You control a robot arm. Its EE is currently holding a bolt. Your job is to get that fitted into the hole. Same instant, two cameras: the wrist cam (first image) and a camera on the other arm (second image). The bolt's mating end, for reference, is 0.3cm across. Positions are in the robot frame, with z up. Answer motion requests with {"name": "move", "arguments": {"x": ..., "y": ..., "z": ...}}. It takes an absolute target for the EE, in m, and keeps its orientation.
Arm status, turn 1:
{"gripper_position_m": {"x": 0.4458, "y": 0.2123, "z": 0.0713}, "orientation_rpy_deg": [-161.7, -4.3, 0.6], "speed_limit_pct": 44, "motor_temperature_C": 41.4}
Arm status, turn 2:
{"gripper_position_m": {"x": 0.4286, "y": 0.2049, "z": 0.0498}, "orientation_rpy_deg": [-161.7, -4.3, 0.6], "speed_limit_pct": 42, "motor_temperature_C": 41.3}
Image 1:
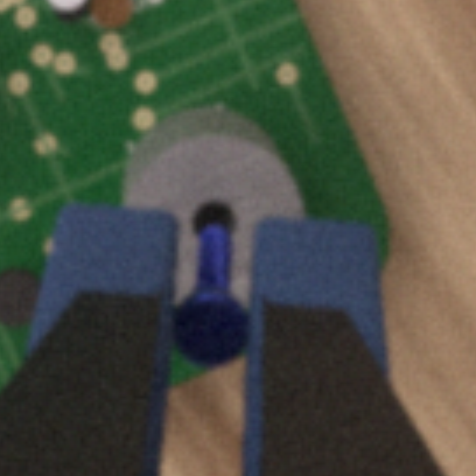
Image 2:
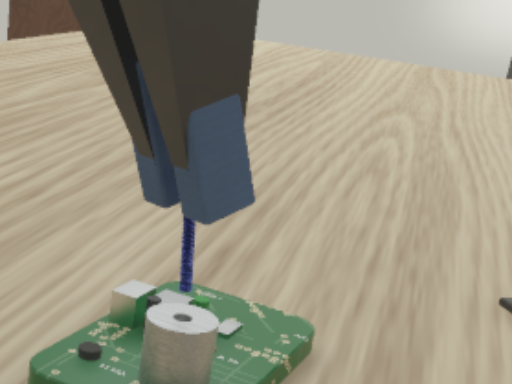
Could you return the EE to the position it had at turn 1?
{"name": "move", "arguments": {"x": 0.4458, "y": 0.2123, "z": 0.0713}}

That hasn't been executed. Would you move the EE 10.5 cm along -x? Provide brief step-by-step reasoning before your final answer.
Now at {"x": 0.4286, "y": 0.2049, "z": 0.0498}
Move by {"x": -0.1050, "y": 0.0000, "z": 0.0000}
x: 0.4286 - 0.1050 = 0.3236
y: 0.2049 + 0.0000 = 0.2049
z: 0.0498 + 0.0000 = 0.0498
Answer: {"name": "move", "arguments": {"x": 0.3236, "y": 0.2049, "z": 0.0498}}
